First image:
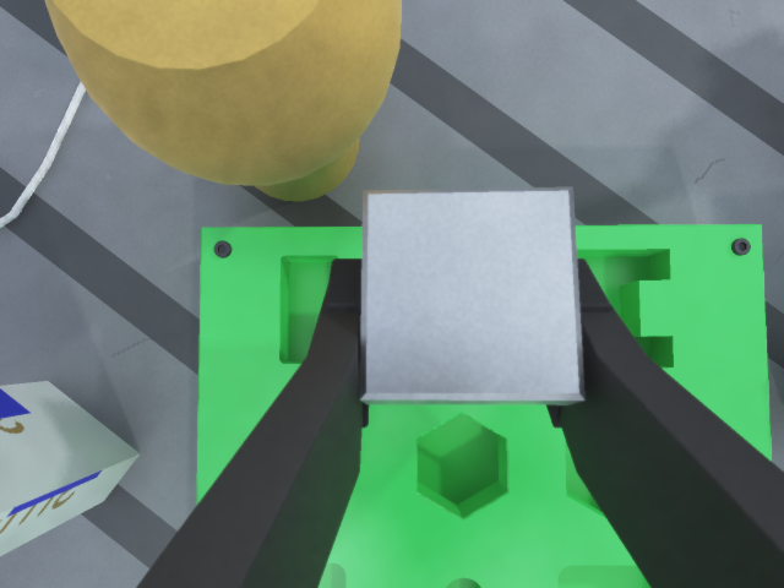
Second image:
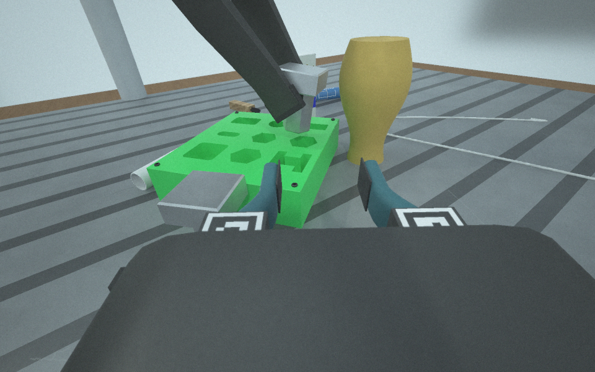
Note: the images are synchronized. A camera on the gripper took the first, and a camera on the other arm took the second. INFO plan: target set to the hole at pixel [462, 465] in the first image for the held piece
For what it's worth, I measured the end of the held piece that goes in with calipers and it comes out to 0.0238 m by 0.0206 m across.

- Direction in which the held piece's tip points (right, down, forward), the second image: [-0.11, 0.83, 0.55]
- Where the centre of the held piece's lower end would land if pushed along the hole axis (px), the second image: x=296, y=139
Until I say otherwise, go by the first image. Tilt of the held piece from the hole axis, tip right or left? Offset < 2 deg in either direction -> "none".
Right
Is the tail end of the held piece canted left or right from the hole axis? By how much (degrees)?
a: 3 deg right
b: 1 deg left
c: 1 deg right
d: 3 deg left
d
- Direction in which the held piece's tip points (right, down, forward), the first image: [0.06, 0.21, 0.98]
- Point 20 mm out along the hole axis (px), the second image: x=261, y=115
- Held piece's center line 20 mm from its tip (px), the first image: x=461, y=320
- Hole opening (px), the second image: x=264, y=137
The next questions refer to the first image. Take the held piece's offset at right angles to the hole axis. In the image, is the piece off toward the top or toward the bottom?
Top
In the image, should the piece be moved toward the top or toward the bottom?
Bottom
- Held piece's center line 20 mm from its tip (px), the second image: x=298, y=105
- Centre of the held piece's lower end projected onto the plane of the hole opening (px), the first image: x=453, y=337
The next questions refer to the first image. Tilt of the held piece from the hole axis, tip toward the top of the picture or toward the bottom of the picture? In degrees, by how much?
8 deg down
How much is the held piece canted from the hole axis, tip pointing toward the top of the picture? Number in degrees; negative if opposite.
-8
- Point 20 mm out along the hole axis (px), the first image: x=471, y=483
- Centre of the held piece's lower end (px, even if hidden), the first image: x=457, y=336
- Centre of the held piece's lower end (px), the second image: x=295, y=128
